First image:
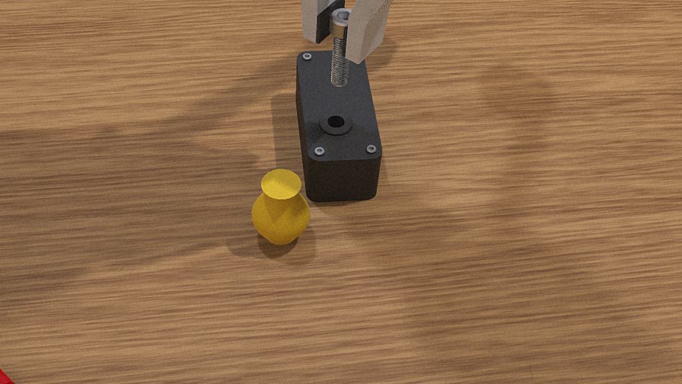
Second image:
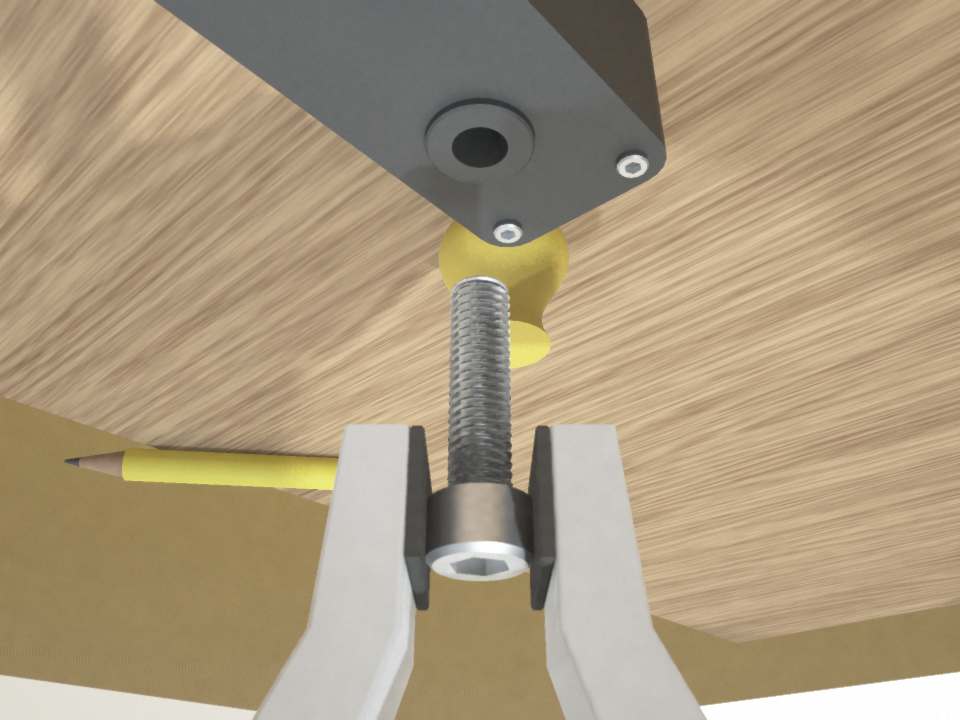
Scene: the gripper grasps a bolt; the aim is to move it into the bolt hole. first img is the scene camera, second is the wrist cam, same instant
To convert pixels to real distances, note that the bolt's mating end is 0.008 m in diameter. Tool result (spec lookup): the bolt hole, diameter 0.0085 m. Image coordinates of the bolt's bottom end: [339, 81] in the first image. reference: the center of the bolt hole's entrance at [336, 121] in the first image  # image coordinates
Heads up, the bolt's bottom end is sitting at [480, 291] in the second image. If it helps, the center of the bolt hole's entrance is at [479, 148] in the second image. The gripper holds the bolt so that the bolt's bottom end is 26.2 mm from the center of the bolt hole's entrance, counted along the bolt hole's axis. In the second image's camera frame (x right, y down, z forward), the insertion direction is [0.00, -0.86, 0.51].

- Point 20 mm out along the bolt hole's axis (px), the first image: [338, 91]
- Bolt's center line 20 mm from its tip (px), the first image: [341, 47]
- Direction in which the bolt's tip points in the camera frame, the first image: [-0.06, 0.65, 0.76]
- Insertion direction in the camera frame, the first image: [-0.06, 0.65, 0.76]
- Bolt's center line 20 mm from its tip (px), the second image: [480, 424]
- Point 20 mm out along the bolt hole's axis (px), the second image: [479, 254]
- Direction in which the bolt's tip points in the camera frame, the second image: [0.00, -0.86, 0.51]
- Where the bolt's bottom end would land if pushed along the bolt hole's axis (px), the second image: [480, 148]
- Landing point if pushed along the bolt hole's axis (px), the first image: [336, 121]
